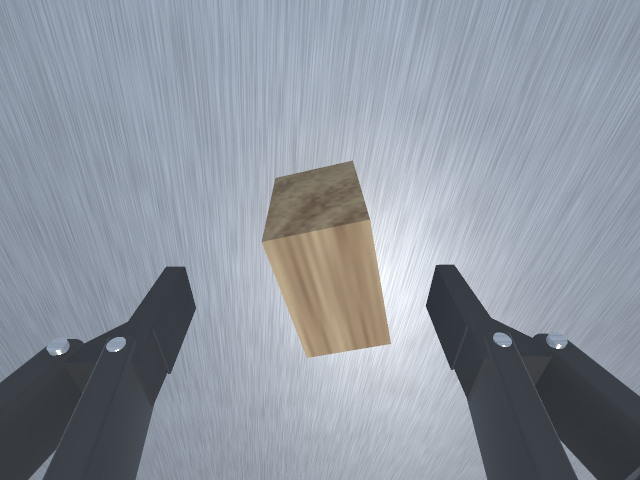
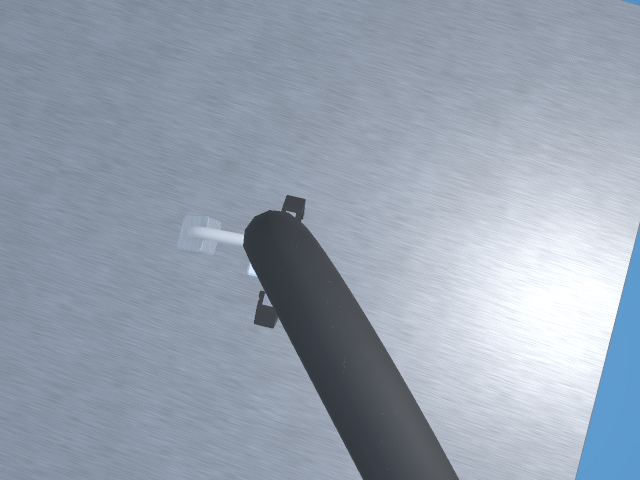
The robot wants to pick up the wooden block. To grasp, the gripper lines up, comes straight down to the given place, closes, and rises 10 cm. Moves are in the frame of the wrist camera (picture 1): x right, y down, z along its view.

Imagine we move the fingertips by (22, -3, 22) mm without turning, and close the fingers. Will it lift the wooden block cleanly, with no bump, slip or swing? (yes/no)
yes
